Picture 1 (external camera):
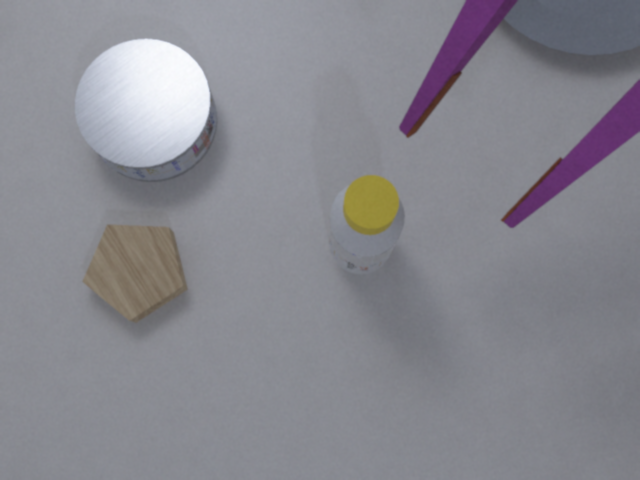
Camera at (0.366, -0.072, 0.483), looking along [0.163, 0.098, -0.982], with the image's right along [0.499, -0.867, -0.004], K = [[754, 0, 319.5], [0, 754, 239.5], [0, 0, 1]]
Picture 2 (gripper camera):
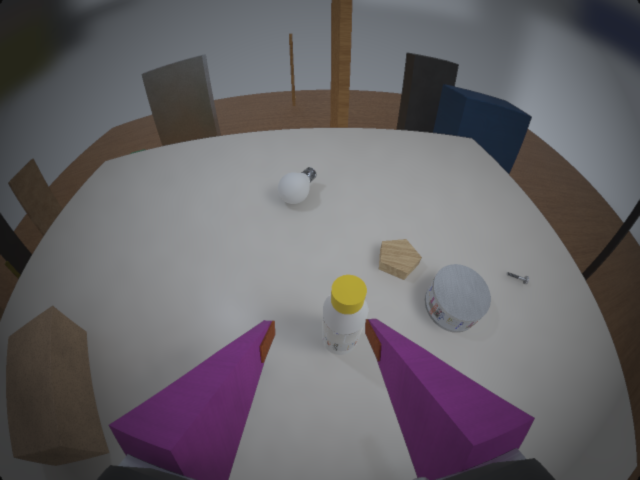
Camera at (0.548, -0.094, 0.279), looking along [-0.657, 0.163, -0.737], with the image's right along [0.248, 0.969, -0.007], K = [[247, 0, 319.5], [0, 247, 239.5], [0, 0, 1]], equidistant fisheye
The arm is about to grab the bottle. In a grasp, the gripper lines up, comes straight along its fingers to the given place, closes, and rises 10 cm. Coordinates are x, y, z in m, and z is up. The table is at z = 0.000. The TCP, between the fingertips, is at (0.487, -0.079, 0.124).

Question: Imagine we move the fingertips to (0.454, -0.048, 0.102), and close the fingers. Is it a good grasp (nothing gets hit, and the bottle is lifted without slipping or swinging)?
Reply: Yes.
